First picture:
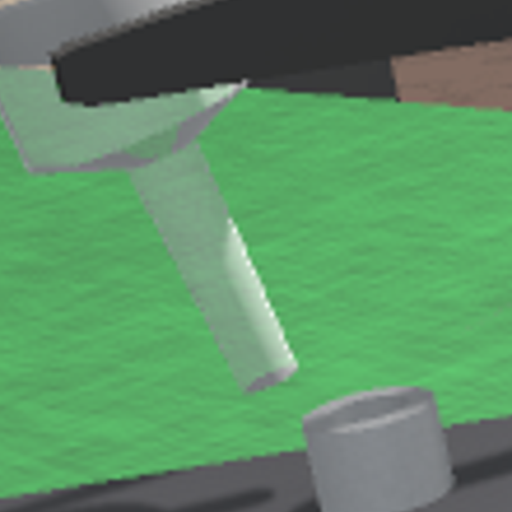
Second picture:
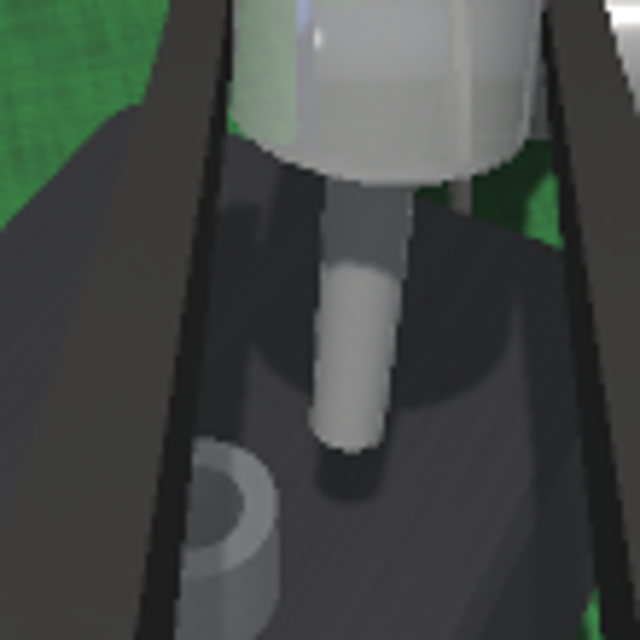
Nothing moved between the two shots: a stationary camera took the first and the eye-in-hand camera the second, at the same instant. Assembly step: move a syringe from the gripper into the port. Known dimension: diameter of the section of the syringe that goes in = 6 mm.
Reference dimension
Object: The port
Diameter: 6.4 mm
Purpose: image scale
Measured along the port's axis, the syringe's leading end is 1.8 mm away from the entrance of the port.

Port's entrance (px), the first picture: [368, 409]
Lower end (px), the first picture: [270, 379]
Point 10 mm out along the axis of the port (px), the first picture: [341, 288]
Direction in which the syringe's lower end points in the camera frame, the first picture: [0.38, 0.88, 0.28]
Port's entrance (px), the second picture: [194, 506]
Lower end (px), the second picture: [347, 426]
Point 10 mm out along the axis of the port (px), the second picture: [188, 389]
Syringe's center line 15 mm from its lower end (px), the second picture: [366, 221]
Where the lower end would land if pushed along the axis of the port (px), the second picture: [347, 446]
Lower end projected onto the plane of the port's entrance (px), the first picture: [275, 400]

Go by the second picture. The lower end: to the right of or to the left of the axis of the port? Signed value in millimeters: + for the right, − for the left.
10

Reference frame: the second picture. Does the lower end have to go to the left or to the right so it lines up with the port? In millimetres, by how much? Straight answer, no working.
10 mm left

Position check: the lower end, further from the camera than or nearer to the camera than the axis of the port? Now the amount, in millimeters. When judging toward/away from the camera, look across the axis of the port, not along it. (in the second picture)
4 mm further

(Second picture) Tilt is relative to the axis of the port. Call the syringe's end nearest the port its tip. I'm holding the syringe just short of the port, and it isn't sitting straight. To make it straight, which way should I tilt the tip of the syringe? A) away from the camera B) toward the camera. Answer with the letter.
A

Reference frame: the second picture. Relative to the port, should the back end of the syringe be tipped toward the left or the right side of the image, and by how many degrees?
Toward the left side, 6 degrees

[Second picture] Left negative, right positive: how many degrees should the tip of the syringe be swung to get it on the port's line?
6°

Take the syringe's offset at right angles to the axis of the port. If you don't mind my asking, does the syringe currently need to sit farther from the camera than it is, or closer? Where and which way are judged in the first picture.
closer

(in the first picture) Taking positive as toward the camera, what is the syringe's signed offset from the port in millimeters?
-8 mm

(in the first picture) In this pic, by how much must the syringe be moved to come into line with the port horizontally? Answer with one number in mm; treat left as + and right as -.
-7 mm

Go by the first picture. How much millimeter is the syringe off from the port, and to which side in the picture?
7 mm to the left
